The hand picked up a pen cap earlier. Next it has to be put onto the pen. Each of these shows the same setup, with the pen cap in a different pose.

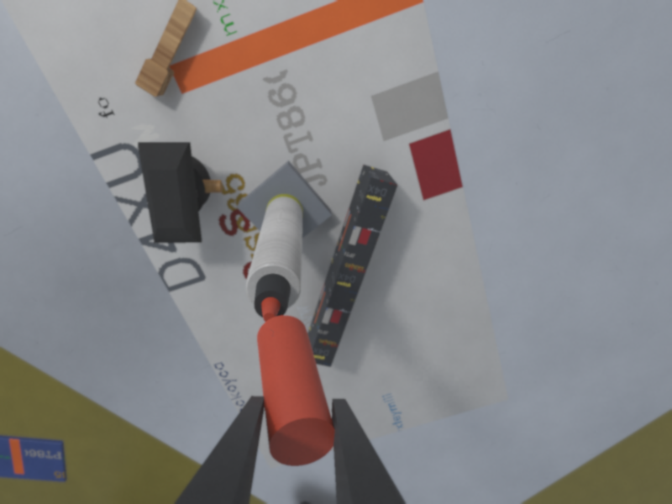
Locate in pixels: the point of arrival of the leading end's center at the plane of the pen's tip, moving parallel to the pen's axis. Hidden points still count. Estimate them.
[283, 321]

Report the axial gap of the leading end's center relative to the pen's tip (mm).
8.6 mm

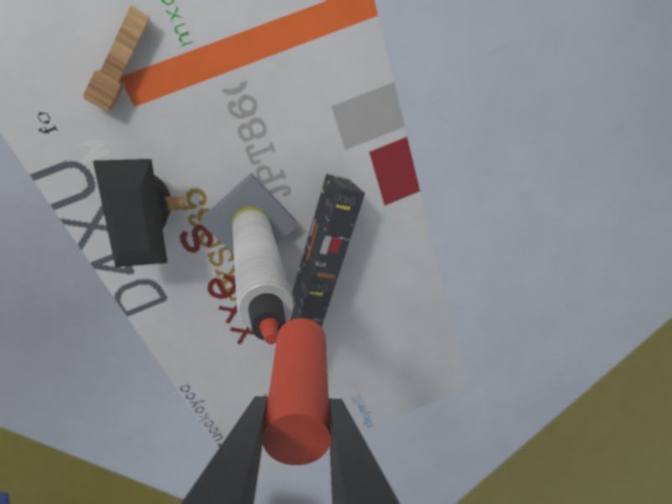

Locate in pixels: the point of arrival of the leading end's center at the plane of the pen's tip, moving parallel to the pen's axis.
[299, 331]

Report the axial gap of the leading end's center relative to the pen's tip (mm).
4.7 mm

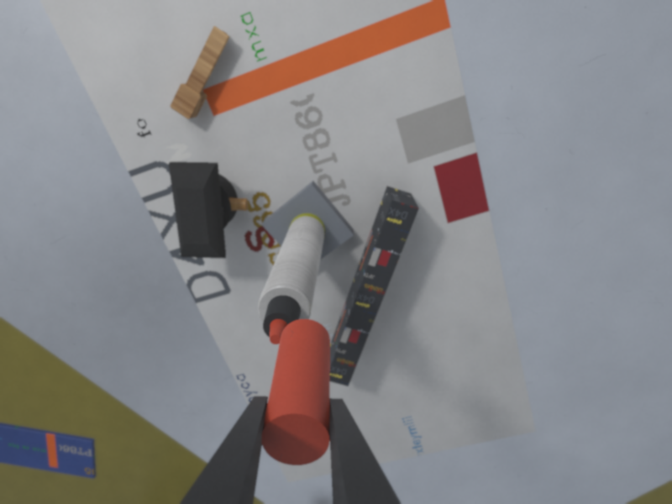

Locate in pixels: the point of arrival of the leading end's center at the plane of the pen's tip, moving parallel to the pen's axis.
[307, 328]

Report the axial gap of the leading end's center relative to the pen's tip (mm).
7.0 mm
